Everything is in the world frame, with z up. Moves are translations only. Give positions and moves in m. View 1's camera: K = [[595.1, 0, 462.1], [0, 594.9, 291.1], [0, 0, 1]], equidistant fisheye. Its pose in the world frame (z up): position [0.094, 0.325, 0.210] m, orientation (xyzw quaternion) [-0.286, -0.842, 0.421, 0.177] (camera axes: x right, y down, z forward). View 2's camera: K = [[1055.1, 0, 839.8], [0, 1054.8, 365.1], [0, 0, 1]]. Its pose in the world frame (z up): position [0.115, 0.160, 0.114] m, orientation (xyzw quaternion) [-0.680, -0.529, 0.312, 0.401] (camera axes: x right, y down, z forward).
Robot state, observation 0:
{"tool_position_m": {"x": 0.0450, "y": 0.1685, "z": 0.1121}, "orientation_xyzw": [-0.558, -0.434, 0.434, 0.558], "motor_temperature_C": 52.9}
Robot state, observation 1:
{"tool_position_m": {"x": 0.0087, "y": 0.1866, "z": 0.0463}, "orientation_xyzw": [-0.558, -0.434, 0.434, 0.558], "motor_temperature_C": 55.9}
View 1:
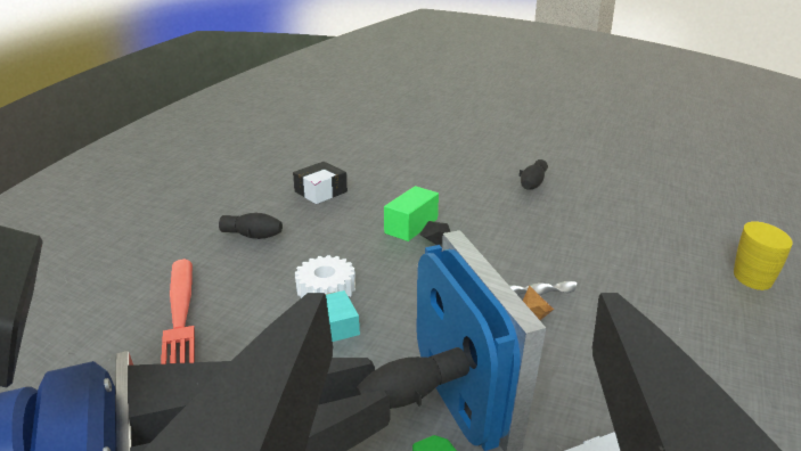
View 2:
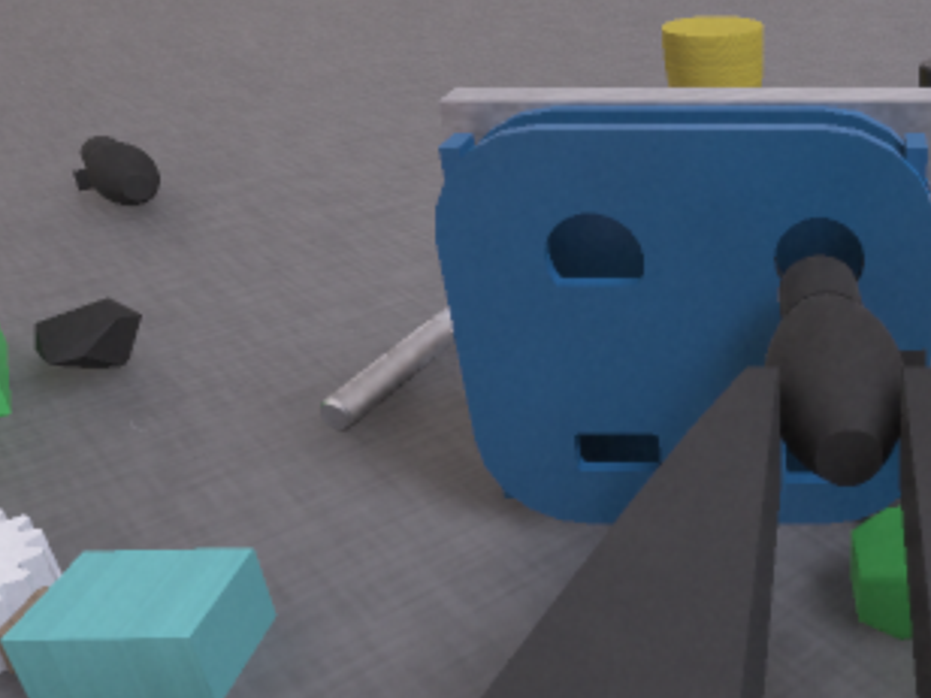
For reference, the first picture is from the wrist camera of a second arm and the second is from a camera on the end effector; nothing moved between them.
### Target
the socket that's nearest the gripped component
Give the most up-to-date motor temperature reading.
55.9 C
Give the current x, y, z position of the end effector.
{"x": 0.0087, "y": 0.1866, "z": 0.0463}
